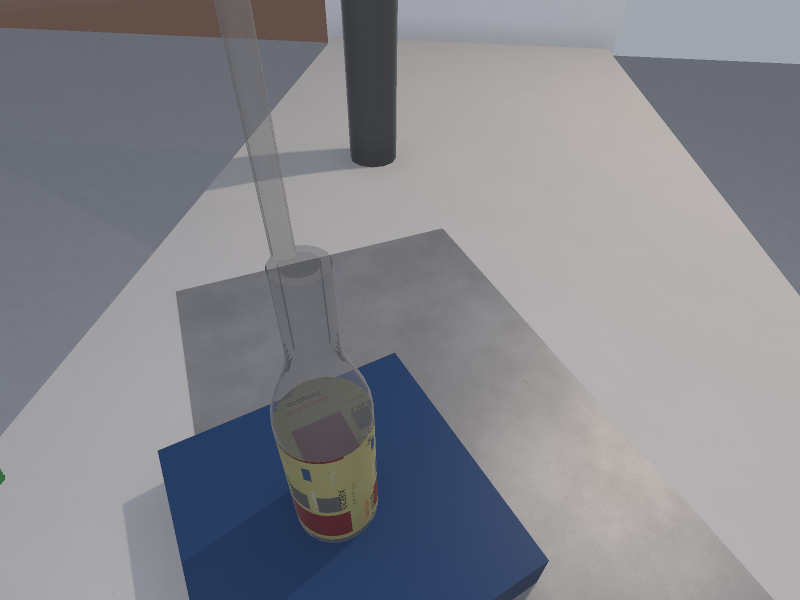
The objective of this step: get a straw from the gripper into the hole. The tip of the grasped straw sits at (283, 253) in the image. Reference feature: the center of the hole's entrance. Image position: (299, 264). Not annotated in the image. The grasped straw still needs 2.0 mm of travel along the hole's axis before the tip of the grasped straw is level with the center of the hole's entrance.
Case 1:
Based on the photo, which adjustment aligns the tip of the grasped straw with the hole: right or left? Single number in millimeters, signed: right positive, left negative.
+3
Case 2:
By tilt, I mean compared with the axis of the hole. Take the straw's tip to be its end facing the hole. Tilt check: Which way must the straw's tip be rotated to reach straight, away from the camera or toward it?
The tip must be rotated 4.8° away from the camera.
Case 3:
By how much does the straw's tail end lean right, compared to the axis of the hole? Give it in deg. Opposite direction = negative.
-0.8
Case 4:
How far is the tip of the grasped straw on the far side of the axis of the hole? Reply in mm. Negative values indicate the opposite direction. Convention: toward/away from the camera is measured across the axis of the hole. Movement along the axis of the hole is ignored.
+3
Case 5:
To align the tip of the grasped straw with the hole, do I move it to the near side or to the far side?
near side
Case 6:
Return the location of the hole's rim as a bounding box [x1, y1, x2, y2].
[276, 251, 320, 277]
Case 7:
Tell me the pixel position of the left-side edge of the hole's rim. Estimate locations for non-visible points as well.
(276, 267)
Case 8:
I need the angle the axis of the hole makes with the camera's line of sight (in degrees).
53.3
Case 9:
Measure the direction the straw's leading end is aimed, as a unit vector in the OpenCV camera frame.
[0.02, 0.79, 0.61]
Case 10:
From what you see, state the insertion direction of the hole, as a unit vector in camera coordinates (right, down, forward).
[-0.02, 0.75, 0.67]
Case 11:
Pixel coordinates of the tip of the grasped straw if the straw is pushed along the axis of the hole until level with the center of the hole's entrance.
(284, 259)
